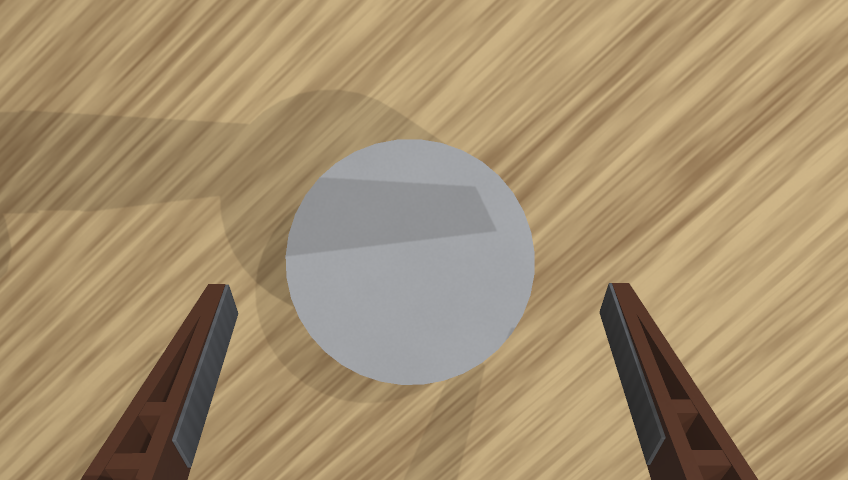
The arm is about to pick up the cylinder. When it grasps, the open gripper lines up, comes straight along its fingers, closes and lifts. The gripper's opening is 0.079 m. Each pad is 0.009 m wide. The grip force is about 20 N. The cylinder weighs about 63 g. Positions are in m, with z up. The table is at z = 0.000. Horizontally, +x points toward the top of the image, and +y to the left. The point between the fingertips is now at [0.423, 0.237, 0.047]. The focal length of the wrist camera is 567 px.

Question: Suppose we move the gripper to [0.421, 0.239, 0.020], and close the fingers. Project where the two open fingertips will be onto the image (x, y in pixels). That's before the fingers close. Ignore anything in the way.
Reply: [261, 283] and [563, 282]

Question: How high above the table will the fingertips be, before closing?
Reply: 0.020 m

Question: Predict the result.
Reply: It's held firmly, and lifts cleanly.

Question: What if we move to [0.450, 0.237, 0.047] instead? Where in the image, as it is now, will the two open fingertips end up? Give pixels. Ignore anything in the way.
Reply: [229, 172] and [608, 171]

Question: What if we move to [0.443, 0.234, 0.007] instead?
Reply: [289, 197] and [570, 196]

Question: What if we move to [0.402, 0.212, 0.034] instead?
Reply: [360, 372] and [685, 371]

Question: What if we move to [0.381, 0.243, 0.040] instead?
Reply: [225, 466] and [560, 464]
